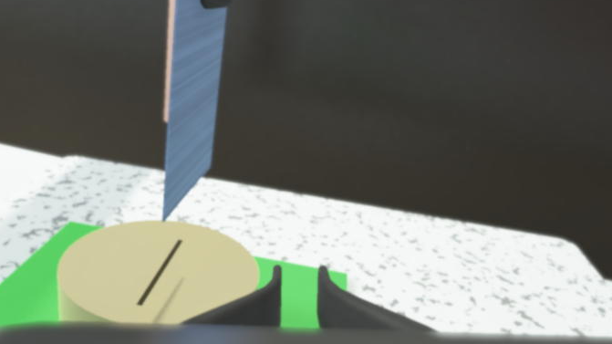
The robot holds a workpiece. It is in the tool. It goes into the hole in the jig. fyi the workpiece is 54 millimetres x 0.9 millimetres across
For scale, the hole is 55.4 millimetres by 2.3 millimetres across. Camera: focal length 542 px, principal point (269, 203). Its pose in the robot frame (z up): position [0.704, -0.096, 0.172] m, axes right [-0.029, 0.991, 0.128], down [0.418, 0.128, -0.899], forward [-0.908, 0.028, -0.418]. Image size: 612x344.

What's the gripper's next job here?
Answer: Tilt the workpiece's upper end 2.4° further from the camera, pivoting on its tip. Twist it 3.2° anticlockwise, as seen from its upper end. Move the workpiece 8.9 mm to the left and 5.6 mm further from the camera. Then push it straight in.
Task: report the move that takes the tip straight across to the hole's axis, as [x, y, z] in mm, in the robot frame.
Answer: [-4.2, -9.7, 0.0]
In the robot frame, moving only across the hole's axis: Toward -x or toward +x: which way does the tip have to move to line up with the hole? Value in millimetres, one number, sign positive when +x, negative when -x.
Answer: -4.2
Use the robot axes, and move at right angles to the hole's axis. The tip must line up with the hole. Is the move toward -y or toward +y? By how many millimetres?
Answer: -y, 9.7 mm
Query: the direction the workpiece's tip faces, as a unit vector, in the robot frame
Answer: [-0.04, -0.02, -1.00]
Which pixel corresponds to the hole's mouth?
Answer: (162, 269)
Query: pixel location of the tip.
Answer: (188, 191)
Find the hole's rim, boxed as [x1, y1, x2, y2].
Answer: [136, 239, 183, 305]
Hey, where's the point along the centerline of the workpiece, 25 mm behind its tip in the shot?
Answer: (193, 132)
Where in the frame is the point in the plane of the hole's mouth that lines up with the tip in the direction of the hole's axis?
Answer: (182, 277)
